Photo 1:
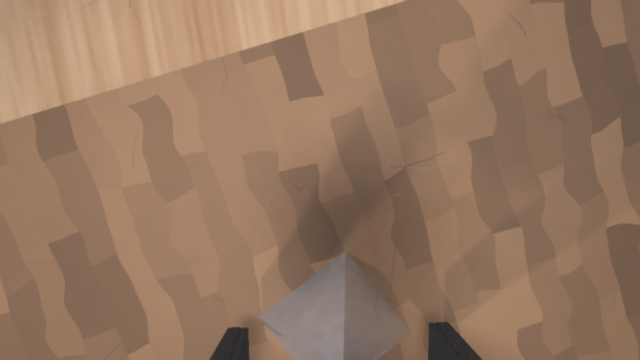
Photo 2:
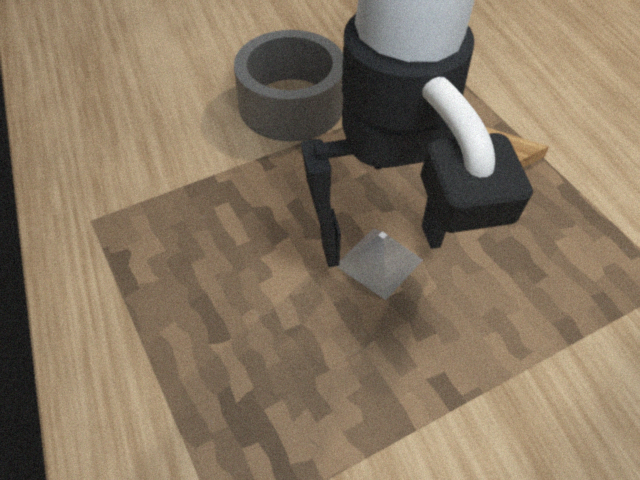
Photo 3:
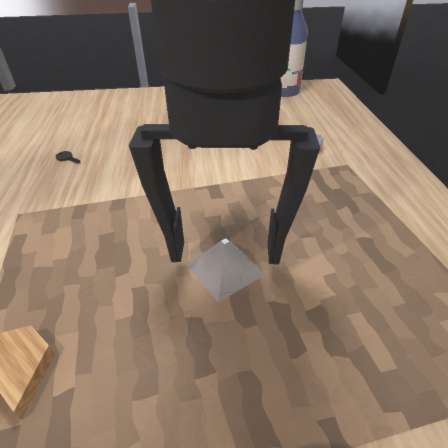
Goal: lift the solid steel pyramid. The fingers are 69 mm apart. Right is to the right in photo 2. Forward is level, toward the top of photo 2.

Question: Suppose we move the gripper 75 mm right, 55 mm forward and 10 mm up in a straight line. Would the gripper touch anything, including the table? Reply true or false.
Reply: true
